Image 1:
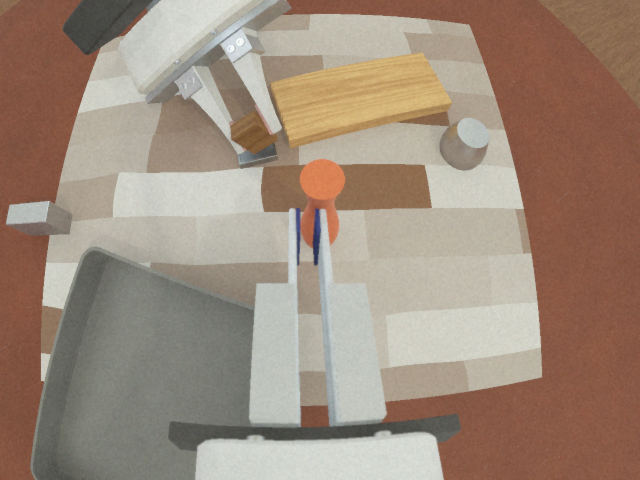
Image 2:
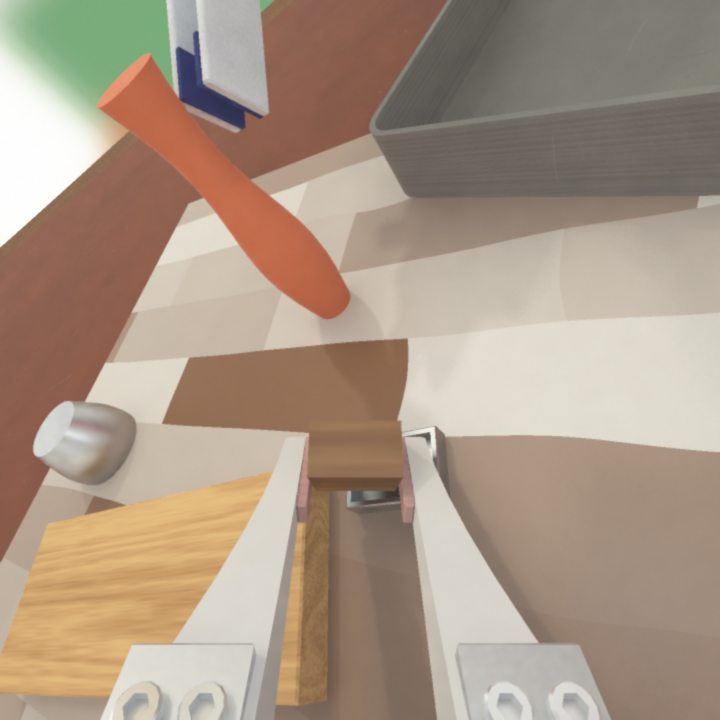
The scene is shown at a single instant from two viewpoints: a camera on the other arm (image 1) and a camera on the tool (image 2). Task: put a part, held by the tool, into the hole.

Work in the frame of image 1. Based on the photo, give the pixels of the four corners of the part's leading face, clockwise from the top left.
x=252, y=140, x=275, y=126, x=277, y=140, x=254, y=154
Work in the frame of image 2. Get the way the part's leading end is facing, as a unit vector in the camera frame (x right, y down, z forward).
[0.00, 0.41, 0.91]
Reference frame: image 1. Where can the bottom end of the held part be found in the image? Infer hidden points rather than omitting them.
x=264, y=140
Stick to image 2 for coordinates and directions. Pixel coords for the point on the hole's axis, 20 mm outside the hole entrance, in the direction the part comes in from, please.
x=353, y=443
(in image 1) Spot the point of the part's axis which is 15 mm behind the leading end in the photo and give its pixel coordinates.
x=250, y=131
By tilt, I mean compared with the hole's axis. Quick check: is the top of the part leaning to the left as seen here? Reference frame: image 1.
Yes.
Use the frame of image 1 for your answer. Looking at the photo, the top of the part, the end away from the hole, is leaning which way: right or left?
left
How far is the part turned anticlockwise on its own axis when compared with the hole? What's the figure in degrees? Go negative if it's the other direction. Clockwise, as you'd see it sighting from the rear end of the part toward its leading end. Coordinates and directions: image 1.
-1
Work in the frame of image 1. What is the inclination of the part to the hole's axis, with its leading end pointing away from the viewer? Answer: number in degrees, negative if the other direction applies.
-11
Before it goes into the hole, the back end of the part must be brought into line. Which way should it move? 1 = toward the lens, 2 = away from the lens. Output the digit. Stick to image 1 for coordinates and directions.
1
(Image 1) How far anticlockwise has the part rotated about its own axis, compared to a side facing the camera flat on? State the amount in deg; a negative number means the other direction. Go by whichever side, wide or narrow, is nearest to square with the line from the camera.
-33
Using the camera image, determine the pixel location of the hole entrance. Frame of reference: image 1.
x=255, y=148
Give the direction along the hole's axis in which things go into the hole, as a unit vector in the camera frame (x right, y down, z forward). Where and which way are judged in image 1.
[-0.01, 0.27, 0.96]
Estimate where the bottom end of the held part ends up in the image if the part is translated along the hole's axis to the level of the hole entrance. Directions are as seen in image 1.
x=265, y=145
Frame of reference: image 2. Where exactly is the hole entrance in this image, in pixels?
x=390, y=467
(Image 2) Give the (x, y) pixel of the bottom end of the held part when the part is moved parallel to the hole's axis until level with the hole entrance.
x=366, y=473
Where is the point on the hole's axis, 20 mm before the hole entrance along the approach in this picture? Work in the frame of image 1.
x=251, y=133
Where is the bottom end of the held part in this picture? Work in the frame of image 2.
x=355, y=466
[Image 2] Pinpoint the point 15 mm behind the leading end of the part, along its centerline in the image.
x=355, y=456
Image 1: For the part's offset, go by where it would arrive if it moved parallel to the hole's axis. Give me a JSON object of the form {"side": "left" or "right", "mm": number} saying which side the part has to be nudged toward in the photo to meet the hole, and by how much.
{"side": "left", "mm": 7.5}
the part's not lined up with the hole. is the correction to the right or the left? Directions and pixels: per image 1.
to the left
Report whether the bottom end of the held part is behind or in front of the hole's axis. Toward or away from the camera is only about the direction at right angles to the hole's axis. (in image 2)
Behind
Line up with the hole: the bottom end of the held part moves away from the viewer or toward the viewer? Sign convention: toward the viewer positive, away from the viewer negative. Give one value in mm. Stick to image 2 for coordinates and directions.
5.7
